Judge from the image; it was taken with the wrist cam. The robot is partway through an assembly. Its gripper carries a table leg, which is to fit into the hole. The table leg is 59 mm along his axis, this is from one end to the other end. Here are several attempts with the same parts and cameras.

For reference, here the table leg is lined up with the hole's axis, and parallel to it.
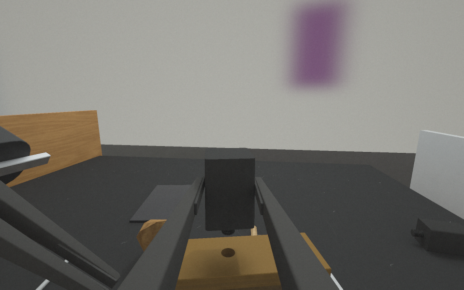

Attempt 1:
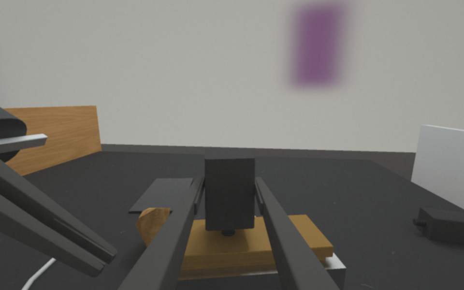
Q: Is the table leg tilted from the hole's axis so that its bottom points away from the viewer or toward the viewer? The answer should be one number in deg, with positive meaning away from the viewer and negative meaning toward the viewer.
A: 0
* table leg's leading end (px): (228, 231)
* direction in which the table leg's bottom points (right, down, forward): [0.00, 0.98, 0.20]
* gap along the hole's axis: 0 mm

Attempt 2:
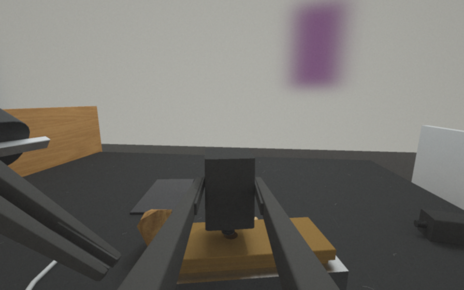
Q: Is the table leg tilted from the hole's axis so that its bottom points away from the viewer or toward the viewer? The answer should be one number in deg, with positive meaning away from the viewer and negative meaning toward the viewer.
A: 0
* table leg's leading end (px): (228, 231)
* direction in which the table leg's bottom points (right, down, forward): [0.00, 0.98, 0.21]
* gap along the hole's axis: 3 mm

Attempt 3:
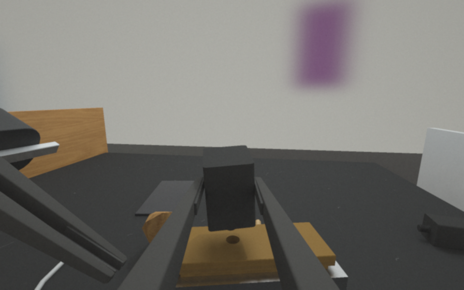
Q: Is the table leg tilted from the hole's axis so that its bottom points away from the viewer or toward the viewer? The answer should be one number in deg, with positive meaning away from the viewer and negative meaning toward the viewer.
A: 10
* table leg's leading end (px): (230, 226)
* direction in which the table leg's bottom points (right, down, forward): [0.05, 0.93, 0.37]
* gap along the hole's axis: 9 mm

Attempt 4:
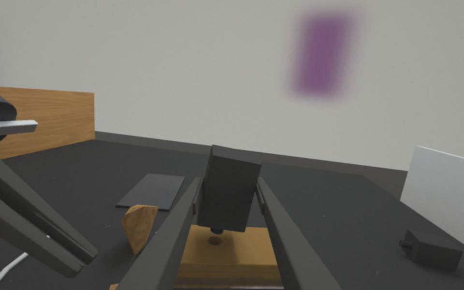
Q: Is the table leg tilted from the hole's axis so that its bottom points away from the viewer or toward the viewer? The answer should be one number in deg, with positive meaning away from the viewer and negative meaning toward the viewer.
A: 0
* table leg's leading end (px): (216, 230)
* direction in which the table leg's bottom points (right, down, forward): [-0.22, 0.95, 0.20]
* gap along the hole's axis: 5 mm

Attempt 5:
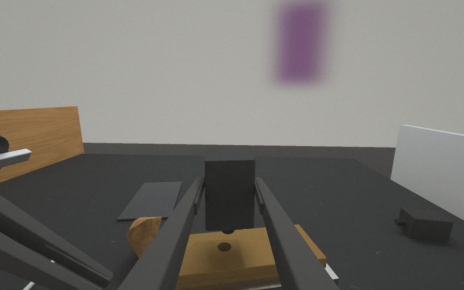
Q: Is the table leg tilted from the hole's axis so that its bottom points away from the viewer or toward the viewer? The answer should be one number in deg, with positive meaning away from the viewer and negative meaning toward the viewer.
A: 2
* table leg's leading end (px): (228, 230)
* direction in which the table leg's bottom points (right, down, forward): [-0.01, 0.97, 0.25]
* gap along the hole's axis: 12 mm

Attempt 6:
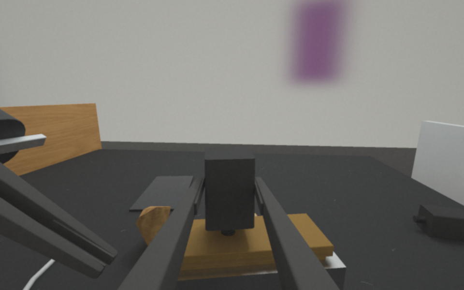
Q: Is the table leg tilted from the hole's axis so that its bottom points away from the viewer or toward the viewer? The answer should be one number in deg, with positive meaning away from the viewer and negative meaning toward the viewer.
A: 0
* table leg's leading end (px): (228, 231)
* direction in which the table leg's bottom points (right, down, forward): [0.00, 0.98, 0.21]
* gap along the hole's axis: 0 mm

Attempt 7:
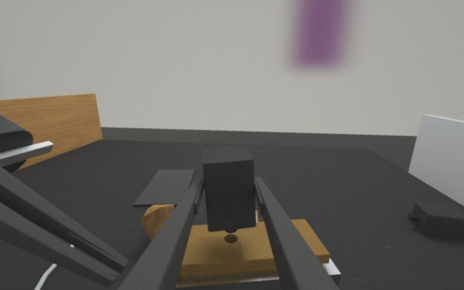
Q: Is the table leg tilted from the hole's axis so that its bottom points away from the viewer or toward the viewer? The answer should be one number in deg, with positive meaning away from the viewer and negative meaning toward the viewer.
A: 0
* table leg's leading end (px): (231, 229)
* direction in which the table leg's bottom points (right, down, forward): [0.05, 0.96, 0.28]
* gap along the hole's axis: 11 mm
